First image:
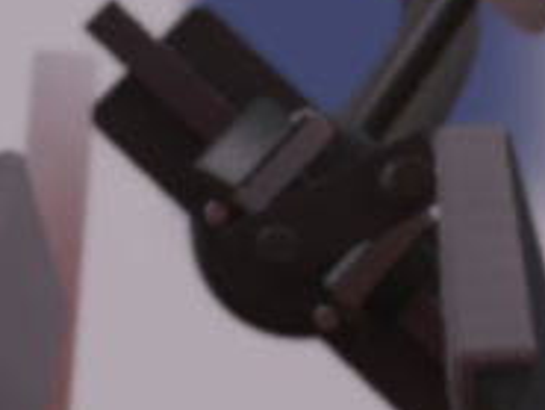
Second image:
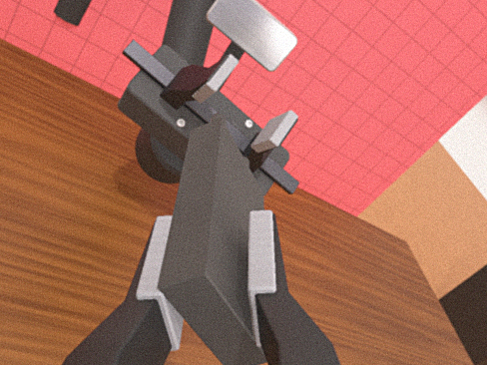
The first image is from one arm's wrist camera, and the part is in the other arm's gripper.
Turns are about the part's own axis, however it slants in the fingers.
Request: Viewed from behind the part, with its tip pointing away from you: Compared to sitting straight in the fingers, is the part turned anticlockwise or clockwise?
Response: Anticlockwise
